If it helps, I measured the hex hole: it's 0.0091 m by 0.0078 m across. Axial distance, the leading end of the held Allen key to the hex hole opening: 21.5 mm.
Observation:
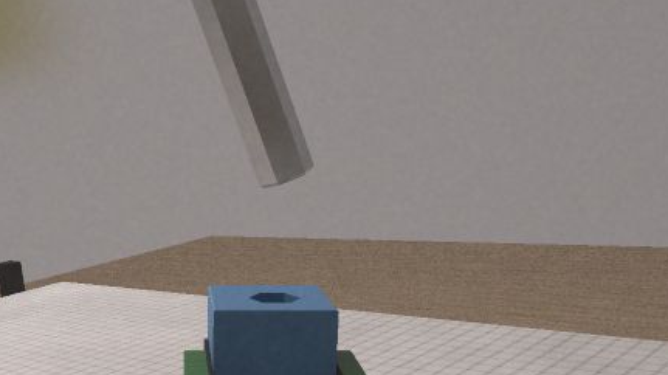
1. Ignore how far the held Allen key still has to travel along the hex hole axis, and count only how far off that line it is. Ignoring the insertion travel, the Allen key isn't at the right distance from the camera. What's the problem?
It's too close to the camera.
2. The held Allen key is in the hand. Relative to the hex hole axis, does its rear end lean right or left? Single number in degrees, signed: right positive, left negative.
-21
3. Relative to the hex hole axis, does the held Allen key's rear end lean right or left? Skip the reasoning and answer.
left
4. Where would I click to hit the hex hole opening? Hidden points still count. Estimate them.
(274, 298)
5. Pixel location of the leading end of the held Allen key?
(288, 178)
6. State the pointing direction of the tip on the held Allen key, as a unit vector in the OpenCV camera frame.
[0.37, 0.91, 0.20]
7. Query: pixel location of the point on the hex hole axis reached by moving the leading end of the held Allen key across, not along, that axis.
(278, 171)
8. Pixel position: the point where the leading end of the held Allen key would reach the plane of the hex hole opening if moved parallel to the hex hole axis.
(283, 319)
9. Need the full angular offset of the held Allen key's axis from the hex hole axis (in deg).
21°
